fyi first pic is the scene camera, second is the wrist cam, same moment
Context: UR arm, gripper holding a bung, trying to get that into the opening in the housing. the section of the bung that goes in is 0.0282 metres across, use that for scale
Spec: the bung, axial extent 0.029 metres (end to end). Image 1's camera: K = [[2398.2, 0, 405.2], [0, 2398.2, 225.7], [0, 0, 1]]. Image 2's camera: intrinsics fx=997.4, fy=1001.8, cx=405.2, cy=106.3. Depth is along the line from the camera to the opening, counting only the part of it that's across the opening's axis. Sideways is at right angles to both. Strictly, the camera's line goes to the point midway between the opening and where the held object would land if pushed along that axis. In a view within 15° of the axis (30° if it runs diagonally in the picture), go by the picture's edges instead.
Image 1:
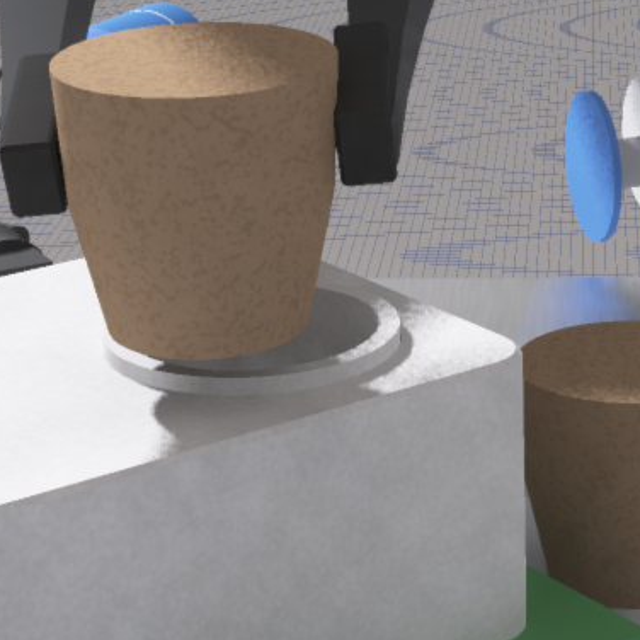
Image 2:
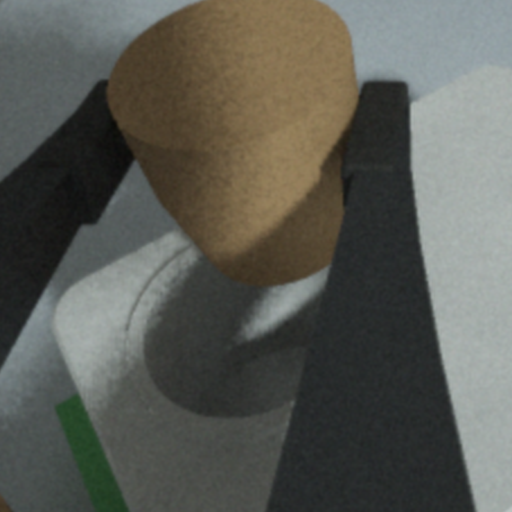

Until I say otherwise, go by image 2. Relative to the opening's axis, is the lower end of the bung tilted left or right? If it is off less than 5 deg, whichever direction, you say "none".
none
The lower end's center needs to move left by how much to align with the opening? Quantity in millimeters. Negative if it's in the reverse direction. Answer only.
9
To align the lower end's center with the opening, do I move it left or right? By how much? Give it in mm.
left, 9 mm
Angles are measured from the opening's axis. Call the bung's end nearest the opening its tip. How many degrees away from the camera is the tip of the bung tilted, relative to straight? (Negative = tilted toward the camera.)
-2°
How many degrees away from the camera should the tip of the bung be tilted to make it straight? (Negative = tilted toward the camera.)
2°
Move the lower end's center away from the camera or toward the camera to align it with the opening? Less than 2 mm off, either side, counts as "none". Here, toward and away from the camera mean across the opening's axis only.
toward
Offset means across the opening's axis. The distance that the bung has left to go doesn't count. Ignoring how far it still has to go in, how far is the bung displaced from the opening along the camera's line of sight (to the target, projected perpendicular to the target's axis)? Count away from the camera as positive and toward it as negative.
+9 mm
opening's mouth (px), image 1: [251, 325]
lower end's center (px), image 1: [208, 321]
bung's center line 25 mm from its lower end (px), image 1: [196, 98]
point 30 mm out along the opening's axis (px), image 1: [239, 66]
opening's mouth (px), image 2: [248, 319]
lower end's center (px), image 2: [281, 224]
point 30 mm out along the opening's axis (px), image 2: [186, 170]
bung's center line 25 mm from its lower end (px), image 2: [238, 89]
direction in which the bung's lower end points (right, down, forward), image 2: [0.13, 0.74, 0.66]
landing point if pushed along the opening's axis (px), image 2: [288, 245]
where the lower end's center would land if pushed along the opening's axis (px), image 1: [211, 364]
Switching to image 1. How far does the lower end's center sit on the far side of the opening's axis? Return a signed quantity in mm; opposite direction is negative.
-12
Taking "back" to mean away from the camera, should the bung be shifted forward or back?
back
